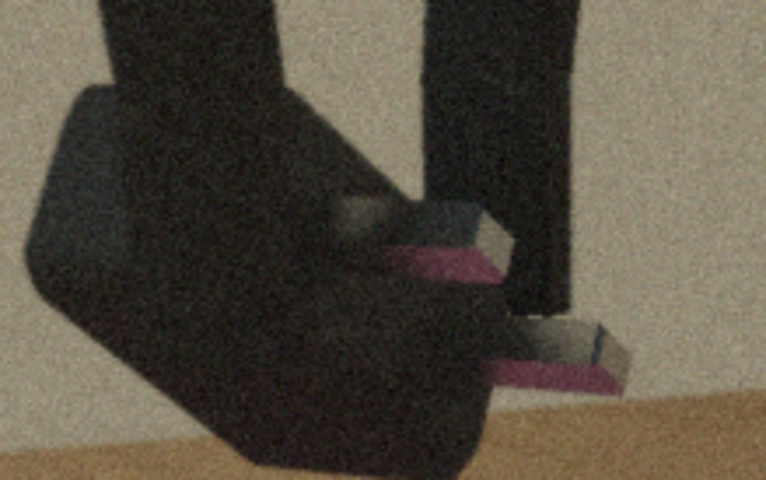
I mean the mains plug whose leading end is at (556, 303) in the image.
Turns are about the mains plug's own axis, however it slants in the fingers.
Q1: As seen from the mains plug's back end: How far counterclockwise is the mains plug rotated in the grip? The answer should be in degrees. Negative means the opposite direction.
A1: 29
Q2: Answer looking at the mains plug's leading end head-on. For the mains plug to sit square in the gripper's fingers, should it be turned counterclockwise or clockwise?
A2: counterclockwise
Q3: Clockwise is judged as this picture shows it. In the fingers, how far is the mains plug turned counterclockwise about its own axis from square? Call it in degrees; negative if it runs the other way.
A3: -29
